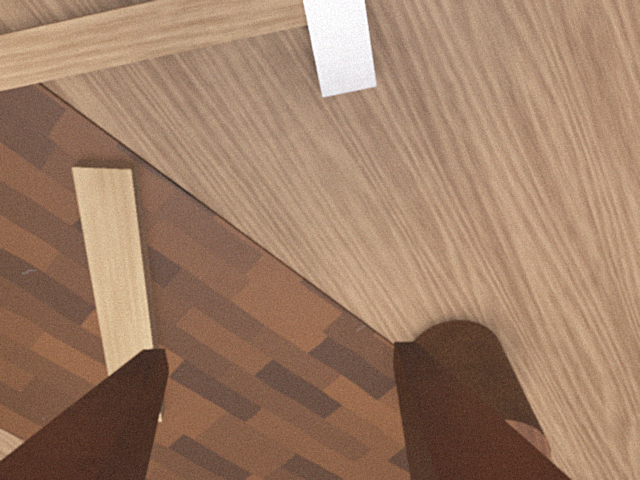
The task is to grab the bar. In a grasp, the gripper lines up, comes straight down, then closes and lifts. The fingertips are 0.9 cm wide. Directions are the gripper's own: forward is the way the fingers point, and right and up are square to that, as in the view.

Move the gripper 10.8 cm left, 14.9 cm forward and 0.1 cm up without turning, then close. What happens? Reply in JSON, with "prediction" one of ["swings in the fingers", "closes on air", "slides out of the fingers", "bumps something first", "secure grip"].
{"prediction": "secure grip"}
